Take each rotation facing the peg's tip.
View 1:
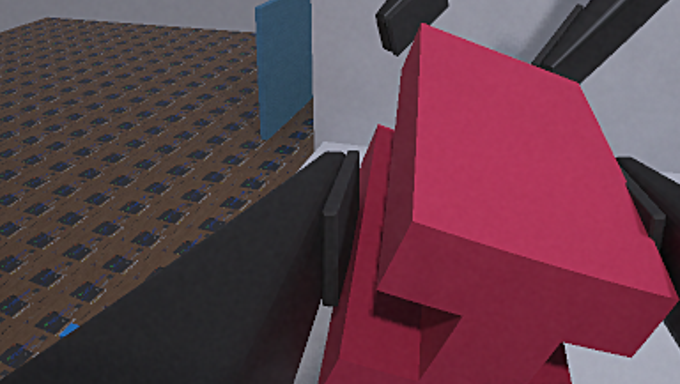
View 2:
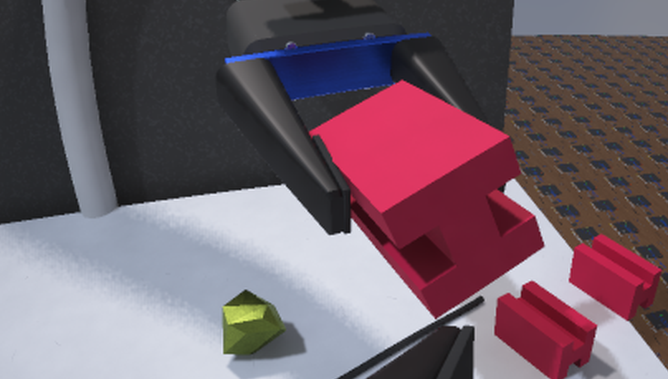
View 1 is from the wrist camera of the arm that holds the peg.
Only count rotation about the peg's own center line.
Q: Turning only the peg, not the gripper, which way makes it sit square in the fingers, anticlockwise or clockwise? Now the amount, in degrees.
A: clockwise, 20.5 deg
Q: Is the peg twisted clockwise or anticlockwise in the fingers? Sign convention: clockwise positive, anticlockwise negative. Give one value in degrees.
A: -20.5
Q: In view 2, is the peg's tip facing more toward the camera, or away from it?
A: toward
